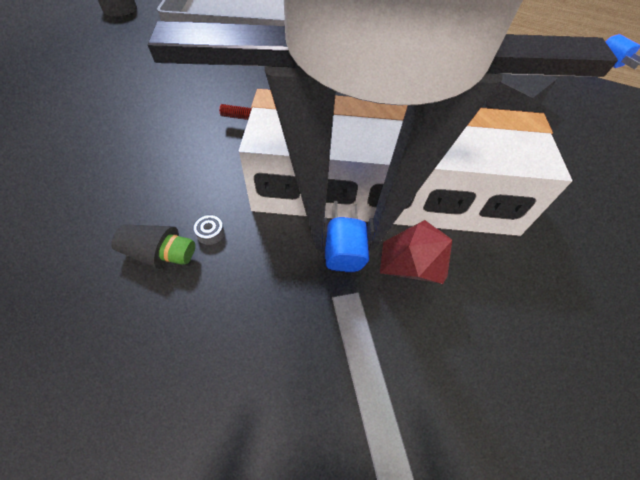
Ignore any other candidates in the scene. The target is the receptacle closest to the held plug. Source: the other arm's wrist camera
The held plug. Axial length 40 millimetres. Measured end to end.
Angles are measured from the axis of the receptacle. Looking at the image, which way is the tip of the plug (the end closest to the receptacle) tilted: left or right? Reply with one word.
left
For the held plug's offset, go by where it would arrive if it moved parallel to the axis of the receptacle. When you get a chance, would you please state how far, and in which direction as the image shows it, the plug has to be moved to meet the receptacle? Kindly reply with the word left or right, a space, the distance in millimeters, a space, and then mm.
left 6.8 mm
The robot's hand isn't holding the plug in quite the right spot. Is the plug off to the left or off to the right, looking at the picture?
It's off to the right.
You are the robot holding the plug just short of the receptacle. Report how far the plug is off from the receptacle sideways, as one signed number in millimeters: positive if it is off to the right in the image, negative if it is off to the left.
+6.8 mm
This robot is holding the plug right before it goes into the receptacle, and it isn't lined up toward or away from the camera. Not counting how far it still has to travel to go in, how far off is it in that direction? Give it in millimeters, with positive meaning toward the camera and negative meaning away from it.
-7.3 mm
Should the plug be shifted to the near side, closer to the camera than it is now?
Yes
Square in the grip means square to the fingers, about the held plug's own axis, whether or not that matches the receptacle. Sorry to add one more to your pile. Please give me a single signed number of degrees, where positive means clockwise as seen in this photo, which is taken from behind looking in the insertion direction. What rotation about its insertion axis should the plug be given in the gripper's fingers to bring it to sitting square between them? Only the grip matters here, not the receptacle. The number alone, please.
-13
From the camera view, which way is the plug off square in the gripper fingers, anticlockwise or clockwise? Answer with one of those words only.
clockwise
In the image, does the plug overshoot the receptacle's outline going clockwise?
Yes.
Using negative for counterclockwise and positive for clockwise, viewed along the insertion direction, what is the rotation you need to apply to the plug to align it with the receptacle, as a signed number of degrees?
-13°
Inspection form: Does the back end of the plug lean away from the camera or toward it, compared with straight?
The back end leans 5° away from the camera.
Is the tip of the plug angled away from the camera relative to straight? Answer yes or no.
no
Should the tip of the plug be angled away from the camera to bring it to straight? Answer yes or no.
yes
